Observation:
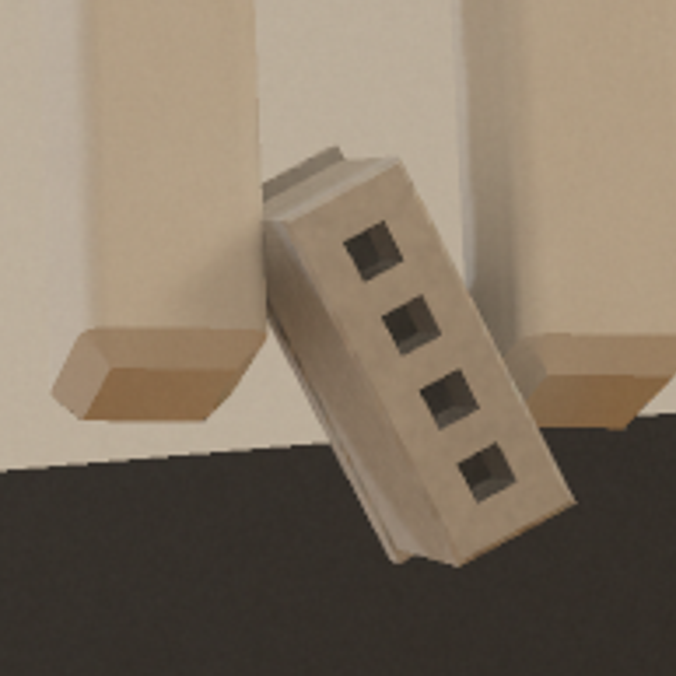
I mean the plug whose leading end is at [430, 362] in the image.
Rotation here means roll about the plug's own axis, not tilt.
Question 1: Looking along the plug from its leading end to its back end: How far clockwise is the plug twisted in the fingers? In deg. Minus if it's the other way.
-29.4
